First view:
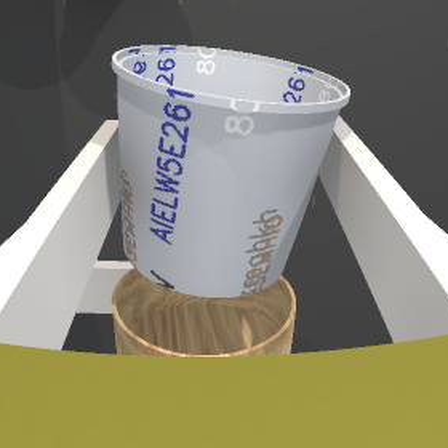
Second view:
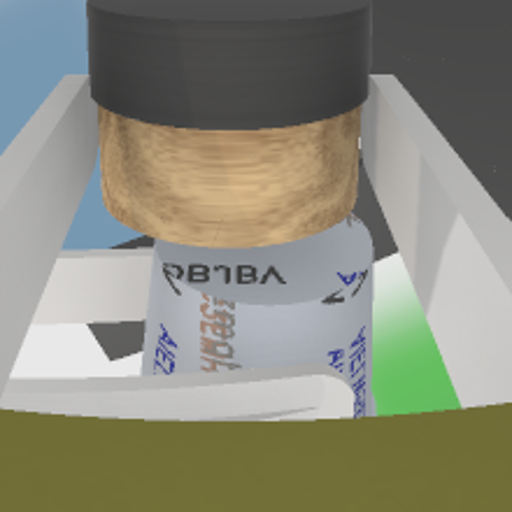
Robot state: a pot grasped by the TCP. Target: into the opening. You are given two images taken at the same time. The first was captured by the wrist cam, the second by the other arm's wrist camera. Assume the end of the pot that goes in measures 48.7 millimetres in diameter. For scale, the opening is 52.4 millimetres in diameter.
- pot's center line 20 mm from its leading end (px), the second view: x=260, y=307
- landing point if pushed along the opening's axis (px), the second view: x=265, y=187
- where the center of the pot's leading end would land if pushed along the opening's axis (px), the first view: x=204, y=282
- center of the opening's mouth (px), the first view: x=203, y=297
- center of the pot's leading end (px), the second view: x=264, y=238
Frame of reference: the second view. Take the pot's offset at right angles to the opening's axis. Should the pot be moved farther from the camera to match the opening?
No
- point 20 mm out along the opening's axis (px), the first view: x=204, y=240
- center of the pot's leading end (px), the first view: x=204, y=249
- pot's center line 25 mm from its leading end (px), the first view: x=216, y=174
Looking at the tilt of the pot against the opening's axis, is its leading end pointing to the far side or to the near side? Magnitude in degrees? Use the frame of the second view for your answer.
7° to the near side
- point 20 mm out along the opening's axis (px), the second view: x=229, y=270
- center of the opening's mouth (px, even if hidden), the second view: x=229, y=190
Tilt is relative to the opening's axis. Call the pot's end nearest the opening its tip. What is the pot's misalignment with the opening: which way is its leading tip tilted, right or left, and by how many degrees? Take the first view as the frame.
Left, 7 degrees
